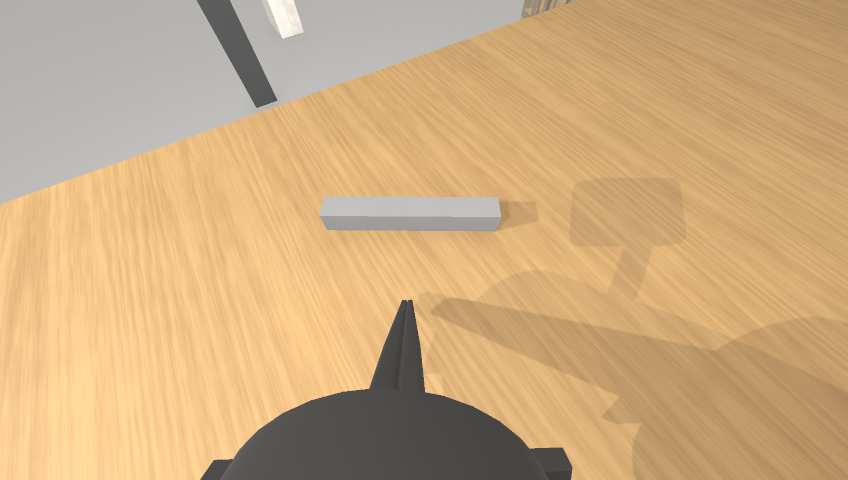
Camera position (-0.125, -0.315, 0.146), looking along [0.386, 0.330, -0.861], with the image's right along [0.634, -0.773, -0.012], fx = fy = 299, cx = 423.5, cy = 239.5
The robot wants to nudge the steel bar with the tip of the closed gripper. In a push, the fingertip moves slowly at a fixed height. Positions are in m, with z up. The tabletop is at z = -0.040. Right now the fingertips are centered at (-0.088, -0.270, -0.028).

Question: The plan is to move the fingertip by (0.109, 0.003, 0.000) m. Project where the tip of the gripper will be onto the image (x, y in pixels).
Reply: (501, 192)

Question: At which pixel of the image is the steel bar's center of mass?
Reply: (410, 214)

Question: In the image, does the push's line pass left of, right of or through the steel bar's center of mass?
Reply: Right of it

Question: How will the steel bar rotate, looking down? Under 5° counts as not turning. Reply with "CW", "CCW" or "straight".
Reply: CCW
